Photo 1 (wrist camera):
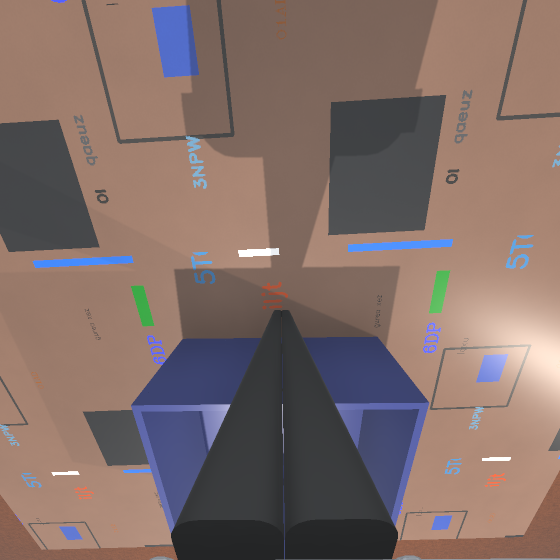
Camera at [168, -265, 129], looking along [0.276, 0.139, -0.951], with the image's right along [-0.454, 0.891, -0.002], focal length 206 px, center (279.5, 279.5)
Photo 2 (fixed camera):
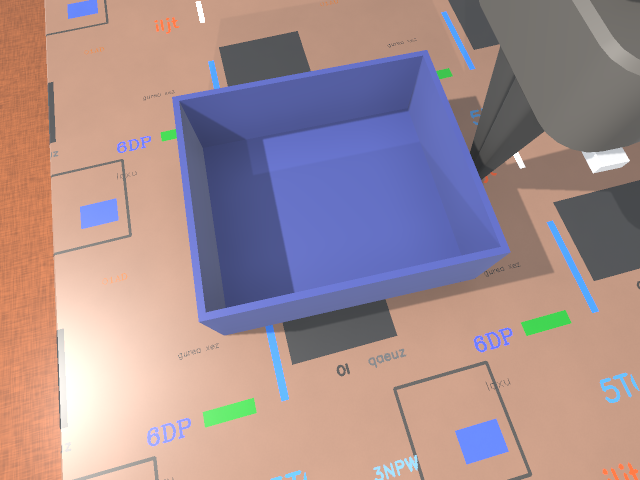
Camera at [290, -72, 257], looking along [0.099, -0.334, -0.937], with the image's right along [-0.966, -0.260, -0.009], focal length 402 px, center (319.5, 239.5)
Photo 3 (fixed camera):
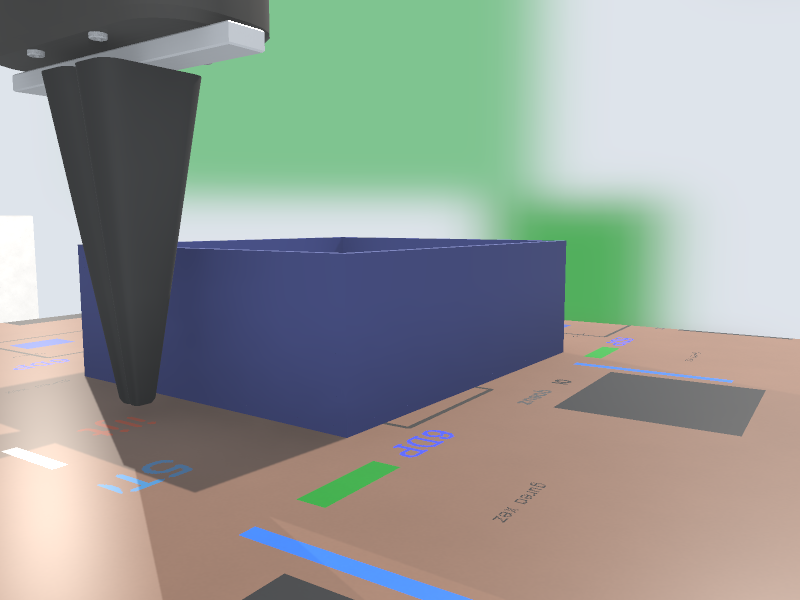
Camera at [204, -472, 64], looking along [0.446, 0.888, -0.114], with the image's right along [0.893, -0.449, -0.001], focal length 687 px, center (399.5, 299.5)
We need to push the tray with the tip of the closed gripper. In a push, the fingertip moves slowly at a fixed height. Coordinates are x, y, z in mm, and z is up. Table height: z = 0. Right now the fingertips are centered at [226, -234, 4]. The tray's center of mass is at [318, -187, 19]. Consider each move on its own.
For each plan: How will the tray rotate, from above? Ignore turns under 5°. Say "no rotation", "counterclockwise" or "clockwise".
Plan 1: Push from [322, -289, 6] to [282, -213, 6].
clockwise
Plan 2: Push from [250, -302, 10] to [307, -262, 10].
counterclockwise
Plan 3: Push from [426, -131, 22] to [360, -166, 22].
no rotation
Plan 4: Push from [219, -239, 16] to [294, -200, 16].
no rotation
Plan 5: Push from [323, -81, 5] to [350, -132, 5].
clockwise
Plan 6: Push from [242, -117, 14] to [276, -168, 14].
counterclockwise
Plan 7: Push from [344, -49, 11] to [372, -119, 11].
clockwise
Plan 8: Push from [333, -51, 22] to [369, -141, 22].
clockwise
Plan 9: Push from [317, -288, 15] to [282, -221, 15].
clockwise
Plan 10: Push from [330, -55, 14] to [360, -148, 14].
clockwise
